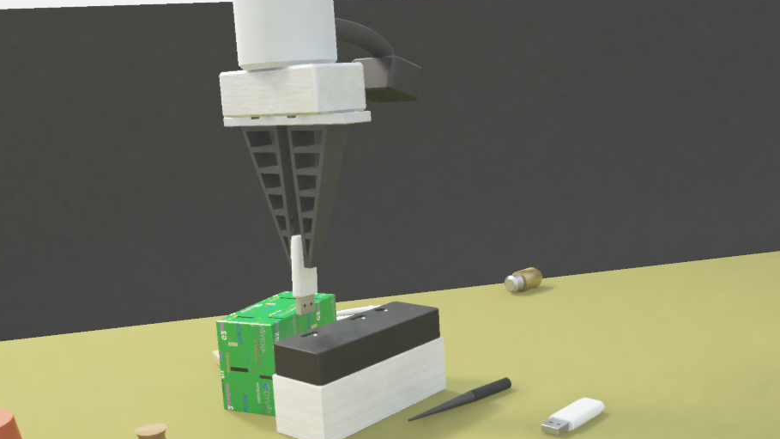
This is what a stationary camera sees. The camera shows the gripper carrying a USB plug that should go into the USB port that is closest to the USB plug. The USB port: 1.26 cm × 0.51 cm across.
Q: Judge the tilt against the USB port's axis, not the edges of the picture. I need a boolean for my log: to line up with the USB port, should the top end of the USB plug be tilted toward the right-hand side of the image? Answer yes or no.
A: no
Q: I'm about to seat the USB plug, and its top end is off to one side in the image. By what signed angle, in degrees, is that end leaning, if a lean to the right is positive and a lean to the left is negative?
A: 2°
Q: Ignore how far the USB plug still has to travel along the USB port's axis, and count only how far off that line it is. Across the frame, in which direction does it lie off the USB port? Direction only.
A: left
